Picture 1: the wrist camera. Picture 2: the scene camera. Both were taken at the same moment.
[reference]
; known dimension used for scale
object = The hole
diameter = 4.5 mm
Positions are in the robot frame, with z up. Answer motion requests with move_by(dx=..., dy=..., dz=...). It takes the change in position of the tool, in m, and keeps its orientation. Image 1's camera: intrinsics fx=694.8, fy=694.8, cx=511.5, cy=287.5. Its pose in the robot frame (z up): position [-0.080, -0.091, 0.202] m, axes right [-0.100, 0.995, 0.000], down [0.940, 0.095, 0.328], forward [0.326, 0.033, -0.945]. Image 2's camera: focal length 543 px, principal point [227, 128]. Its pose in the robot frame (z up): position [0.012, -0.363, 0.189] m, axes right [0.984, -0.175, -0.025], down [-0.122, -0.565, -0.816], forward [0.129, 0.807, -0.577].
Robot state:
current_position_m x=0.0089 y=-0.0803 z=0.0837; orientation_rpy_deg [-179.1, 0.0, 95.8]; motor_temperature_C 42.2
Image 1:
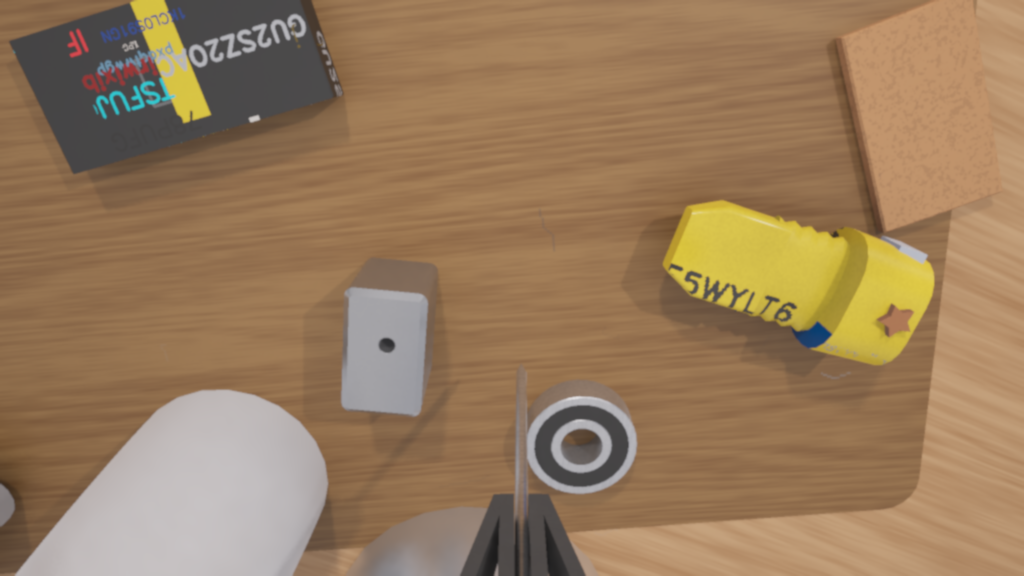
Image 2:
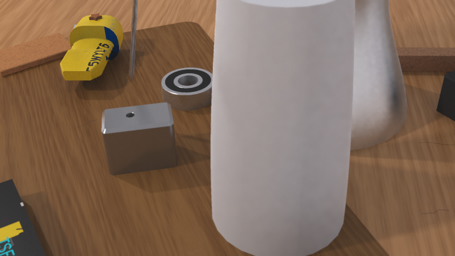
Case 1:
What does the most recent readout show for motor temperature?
42.2 C
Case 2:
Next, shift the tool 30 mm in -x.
move_by(dx=-0.0300, dy=0.0000, dz=0.0000)
